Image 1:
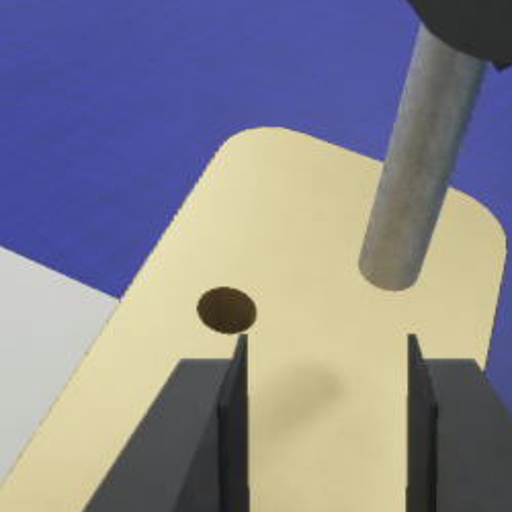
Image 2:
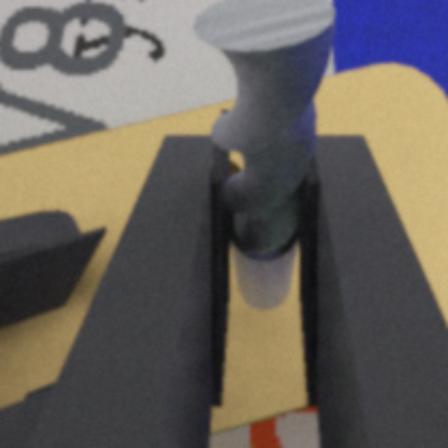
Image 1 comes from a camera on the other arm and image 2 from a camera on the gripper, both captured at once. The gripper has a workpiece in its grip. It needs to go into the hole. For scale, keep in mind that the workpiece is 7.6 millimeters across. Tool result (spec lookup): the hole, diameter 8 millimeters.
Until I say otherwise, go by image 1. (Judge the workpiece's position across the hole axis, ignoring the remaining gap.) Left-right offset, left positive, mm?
-17.8 mm
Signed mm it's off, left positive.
-17.8 mm
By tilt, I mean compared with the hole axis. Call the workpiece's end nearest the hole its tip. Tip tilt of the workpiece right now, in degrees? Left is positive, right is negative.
-3°
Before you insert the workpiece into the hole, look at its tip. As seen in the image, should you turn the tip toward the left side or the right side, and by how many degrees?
The left side, 3 degrees
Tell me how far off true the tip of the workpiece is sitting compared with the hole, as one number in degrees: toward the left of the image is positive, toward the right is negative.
-3°
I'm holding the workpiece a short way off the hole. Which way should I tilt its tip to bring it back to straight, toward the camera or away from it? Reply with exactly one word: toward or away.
toward
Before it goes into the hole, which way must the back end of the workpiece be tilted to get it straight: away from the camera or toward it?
The back end must be tilted 2° away from the camera.
